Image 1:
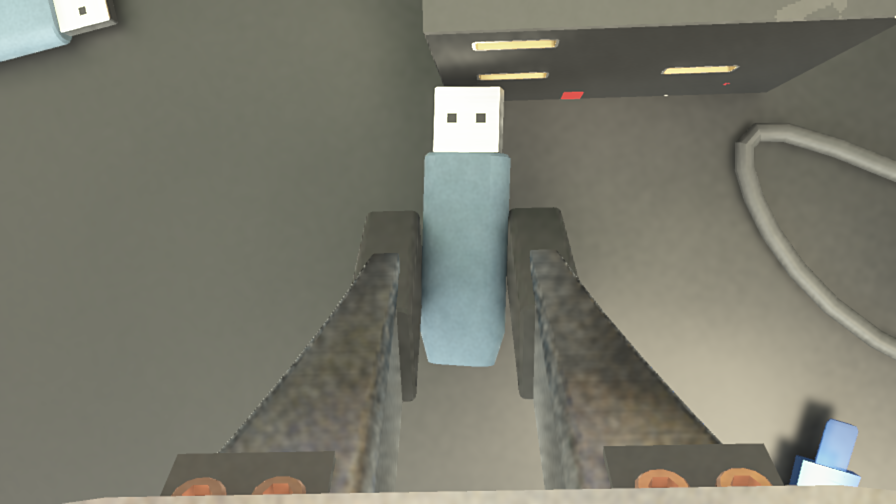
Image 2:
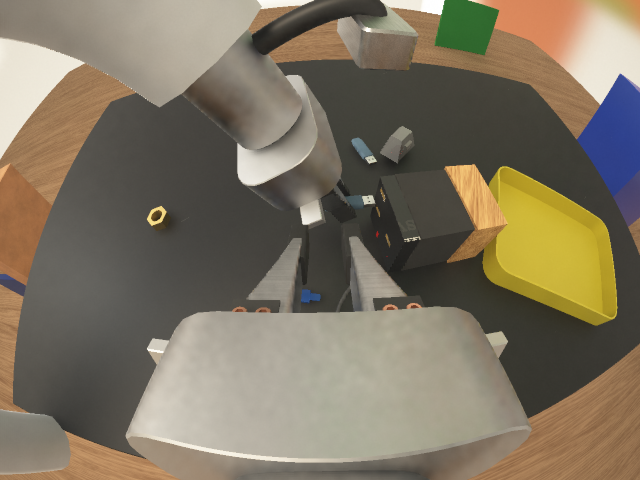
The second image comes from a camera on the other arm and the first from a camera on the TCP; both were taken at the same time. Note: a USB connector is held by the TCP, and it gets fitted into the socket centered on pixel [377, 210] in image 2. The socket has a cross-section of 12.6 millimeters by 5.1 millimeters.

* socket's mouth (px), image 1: [512, 76]
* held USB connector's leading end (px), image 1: [469, 88]
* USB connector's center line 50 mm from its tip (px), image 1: [461, 361]
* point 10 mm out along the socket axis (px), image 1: [513, 129]
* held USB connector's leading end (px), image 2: [373, 200]
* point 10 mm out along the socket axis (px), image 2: [368, 211]
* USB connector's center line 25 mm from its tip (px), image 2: [349, 203]
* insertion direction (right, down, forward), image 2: [0.98, -0.16, 0.08]
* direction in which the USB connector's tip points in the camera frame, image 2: [0.99, -0.12, 0.05]
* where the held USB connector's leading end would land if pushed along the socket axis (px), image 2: [376, 200]
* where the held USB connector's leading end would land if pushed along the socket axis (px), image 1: [469, 71]
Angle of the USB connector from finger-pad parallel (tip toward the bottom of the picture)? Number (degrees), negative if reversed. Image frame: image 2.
3
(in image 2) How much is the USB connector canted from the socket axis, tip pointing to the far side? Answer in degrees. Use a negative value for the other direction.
-2
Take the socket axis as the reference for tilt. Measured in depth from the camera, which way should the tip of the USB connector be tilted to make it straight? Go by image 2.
Away from the camera
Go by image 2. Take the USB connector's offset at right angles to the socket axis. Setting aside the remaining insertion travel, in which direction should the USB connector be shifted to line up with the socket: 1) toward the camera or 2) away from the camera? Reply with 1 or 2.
2
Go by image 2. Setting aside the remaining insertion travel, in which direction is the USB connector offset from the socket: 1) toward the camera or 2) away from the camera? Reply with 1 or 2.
1
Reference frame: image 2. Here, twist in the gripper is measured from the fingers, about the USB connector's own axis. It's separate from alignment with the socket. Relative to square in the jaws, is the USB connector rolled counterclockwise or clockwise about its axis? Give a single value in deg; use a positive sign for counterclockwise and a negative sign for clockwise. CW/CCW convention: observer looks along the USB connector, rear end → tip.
12
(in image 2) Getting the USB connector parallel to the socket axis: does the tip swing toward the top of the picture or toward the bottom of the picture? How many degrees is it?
up, 3 degrees
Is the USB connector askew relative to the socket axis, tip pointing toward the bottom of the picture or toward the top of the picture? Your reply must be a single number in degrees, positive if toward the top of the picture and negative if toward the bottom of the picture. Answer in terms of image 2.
-3
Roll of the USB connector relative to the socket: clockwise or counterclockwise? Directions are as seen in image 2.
counterclockwise
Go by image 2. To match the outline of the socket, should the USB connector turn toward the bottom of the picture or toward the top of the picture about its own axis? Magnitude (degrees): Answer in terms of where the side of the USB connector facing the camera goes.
down, 10 degrees
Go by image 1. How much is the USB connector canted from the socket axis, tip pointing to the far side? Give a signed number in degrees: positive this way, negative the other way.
0
